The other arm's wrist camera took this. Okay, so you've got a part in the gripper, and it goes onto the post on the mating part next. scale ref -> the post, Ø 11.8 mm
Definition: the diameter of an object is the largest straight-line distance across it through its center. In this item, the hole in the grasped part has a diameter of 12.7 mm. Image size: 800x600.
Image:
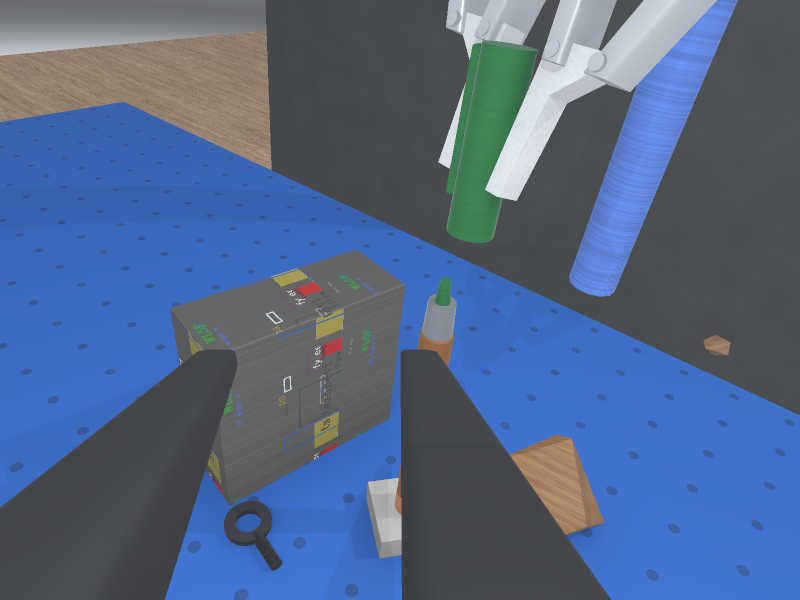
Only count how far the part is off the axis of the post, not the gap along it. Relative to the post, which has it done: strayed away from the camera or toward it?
toward
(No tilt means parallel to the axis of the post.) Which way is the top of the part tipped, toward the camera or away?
away
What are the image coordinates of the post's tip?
(446, 279)
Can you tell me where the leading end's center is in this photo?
(469, 232)
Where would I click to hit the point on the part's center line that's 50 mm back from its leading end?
(503, 75)
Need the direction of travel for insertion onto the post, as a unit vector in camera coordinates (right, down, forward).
[-0.09, 0.82, 0.57]
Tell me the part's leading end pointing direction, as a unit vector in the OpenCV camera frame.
[-0.13, 0.85, 0.51]
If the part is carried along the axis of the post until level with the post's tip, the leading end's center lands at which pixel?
(460, 285)
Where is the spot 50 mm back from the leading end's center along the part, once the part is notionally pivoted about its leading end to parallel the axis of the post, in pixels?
(498, 77)
